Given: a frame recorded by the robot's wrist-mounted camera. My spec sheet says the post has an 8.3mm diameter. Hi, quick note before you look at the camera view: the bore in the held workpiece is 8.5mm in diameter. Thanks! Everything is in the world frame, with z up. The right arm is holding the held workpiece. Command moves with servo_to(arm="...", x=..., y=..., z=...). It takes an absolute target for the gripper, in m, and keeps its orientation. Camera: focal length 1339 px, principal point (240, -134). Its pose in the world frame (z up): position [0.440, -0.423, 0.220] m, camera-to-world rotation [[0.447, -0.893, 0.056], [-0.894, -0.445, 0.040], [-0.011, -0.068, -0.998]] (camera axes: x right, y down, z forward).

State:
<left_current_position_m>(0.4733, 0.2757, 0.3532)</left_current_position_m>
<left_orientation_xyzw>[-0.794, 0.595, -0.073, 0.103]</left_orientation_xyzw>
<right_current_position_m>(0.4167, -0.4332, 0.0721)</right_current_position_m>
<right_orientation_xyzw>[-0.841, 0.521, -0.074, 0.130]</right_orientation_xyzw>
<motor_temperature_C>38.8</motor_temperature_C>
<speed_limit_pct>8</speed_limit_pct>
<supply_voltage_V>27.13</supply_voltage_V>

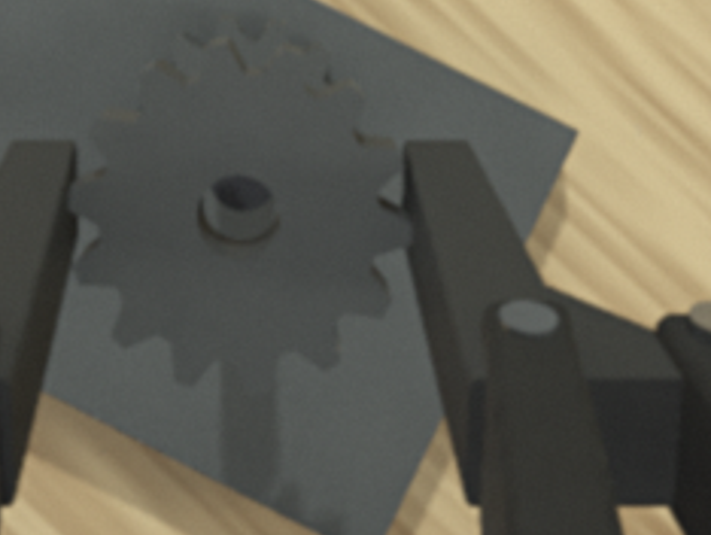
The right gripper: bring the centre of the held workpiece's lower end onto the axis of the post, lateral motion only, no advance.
servo_to(arm="right", x=0.4167, y=-0.4332, z=0.0721)
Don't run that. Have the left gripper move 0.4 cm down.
servo_to(arm="left", x=0.4733, y=0.2757, z=0.3492)
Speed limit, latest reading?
8%
